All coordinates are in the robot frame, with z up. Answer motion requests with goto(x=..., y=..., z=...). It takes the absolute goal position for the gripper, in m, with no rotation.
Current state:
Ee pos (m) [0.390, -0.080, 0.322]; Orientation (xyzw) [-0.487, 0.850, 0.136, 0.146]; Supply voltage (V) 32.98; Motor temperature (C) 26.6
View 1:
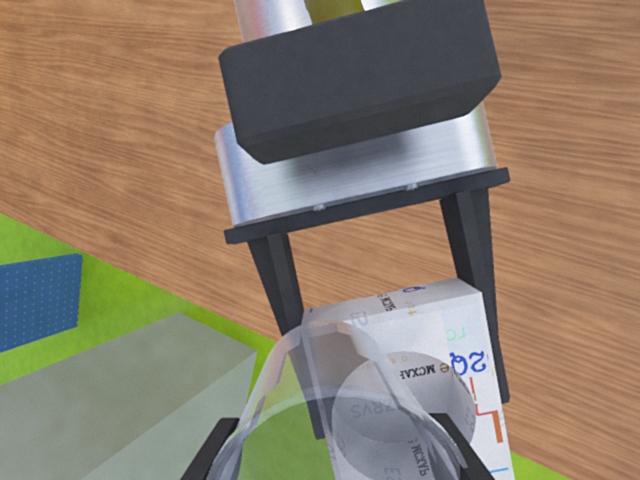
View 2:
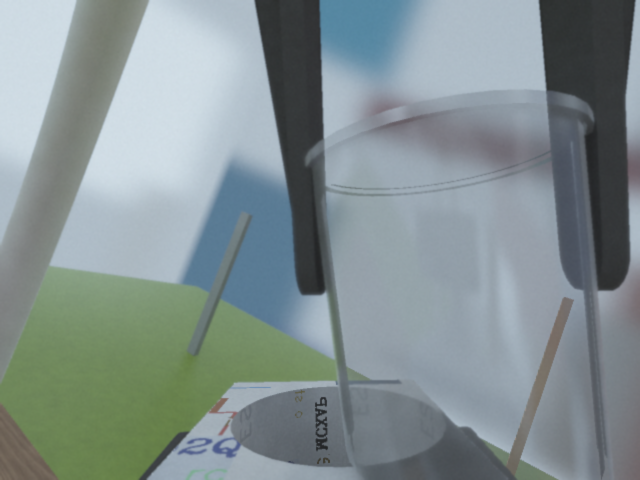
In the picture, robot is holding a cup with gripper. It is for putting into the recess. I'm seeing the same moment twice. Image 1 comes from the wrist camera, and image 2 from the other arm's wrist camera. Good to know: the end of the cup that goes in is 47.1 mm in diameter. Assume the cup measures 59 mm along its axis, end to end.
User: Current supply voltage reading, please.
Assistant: 32.98 V

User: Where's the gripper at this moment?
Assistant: [0.390, -0.080, 0.322]
